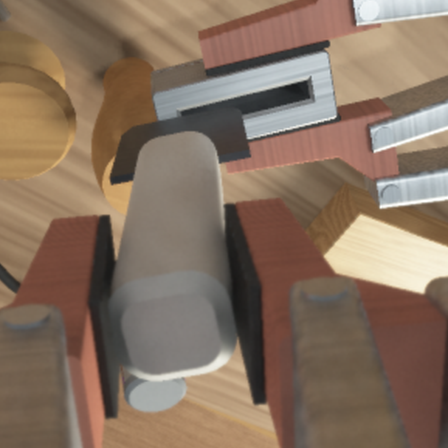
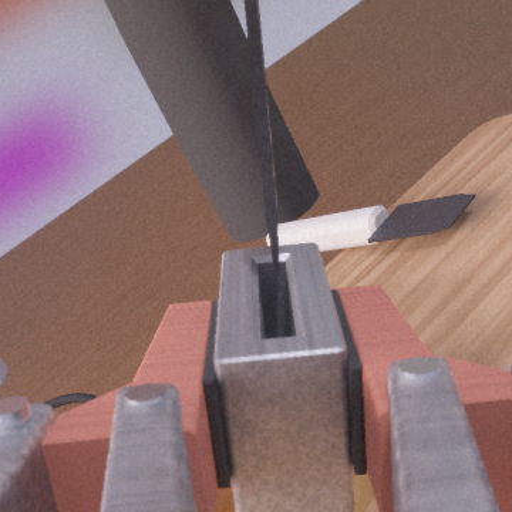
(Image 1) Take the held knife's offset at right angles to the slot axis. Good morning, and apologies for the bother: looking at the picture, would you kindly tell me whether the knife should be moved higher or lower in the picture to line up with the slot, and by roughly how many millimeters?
Higher, by 2.5 mm

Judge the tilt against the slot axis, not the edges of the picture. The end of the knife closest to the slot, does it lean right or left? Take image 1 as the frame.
It leans right.

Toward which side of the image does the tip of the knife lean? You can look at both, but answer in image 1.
Right

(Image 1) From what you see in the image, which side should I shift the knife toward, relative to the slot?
The right

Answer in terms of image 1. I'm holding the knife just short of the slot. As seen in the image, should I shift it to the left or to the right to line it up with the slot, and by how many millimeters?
To the right, 15.1 mm

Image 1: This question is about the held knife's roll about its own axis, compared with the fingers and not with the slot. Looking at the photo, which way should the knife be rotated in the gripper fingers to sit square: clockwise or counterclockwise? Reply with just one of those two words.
clockwise

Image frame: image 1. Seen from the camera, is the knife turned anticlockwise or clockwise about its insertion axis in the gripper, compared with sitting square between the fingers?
Anticlockwise
